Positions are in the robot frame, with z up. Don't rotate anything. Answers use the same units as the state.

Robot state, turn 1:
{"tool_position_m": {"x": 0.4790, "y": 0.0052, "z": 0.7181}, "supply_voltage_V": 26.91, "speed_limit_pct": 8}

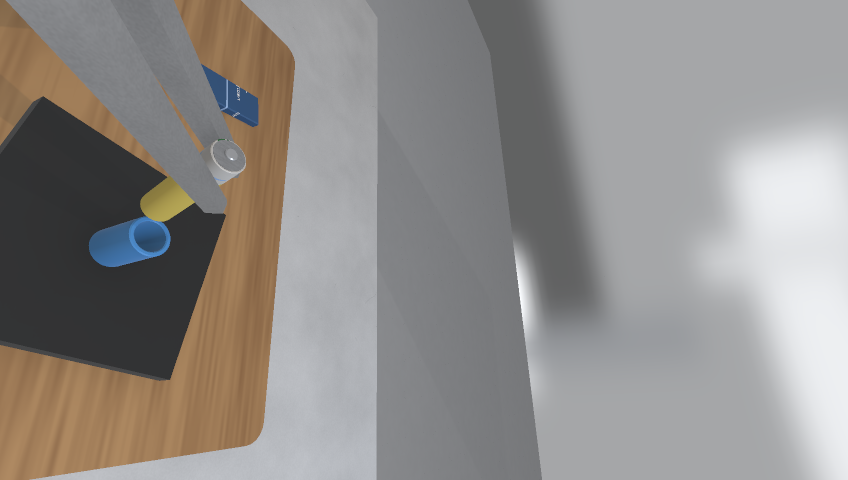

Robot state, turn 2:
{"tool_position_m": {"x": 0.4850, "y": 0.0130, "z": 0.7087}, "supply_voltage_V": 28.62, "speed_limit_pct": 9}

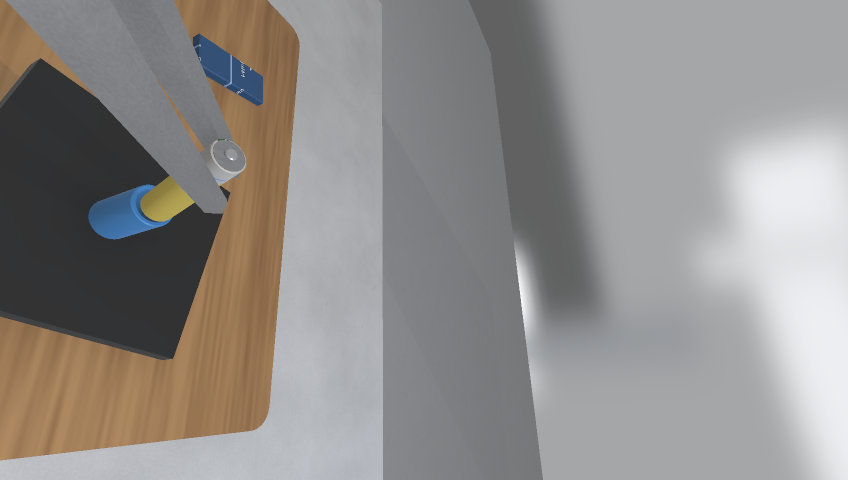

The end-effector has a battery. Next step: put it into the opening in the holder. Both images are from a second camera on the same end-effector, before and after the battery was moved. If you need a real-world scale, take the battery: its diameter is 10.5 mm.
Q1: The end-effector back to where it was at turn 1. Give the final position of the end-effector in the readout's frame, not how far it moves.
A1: {"x": 0.4790, "y": 0.0052, "z": 0.7181}
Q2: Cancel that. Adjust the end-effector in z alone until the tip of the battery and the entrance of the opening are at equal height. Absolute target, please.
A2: {"x": 0.4850, "y": 0.0130, "z": 0.7061}
